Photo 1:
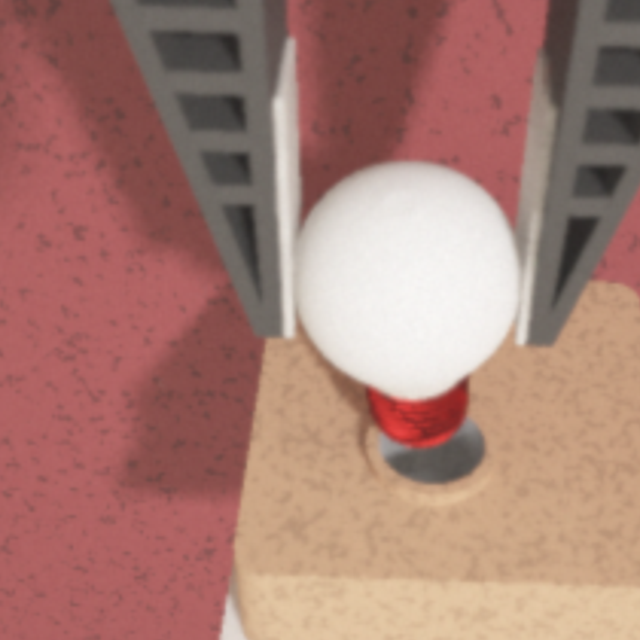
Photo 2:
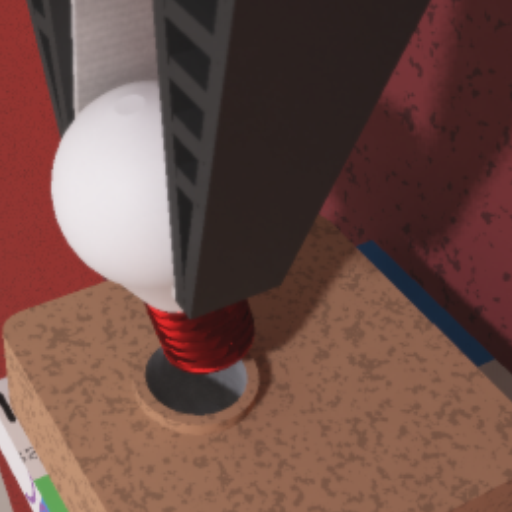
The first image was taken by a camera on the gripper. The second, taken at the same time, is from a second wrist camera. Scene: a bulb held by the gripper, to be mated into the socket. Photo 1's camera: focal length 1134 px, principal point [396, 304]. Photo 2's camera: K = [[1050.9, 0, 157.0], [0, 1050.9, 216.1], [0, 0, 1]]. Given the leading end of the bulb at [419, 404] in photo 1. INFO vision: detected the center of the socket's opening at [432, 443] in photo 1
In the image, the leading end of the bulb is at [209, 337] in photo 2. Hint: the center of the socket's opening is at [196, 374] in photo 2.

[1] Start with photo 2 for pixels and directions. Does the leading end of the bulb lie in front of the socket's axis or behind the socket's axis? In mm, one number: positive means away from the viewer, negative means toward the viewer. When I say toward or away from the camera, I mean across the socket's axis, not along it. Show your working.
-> Photo 2: leading end at [209, 337], socket at [196, 374]
Photo 1: leading end at [419, 404], socket at [432, 443]
Let g be the gap along the axis, d the offset away from photo 2's camera, and s the offset to the right in photo 2
s ≈ 1.7 mm
In photo 2 it looks 6.6 mm out along the axis: 0.66 g + 0.75 d - 0.01 s = 6.6
In photo 1 it looks -2.6 mm across the axis (right is positive): -0.86 d + 0.51 s = -2.6
Solving: g = 5.4 mm, d = 4.0 mm
=> 4.0

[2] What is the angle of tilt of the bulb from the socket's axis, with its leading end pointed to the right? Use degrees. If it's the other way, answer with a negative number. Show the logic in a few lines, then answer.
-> Leading end at [209, 337]
50 mm back along its center line: [133, 116]
If it were straight, that would be at [230, 96]
The difference has a component of 94.2 px to the left
At about 7.03 px/mm, that's 94.2 / 7.03 = 13.4 mm
Its rear end leans asin(13.4 / 50) = 16° that way, so its leading end points to the right
=> 16

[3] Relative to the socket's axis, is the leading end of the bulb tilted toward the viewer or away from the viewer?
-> Away
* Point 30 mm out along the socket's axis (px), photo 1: [442, 305]
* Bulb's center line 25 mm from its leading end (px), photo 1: [411, 321]
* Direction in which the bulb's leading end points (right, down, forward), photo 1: [0.06, 0.56, 0.82]
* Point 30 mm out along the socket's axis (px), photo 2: [206, 246]
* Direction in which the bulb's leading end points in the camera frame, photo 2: [0.25, 0.70, 0.67]
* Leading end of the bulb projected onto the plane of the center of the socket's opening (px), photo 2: [207, 358]
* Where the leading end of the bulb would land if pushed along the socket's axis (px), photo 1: [417, 426]
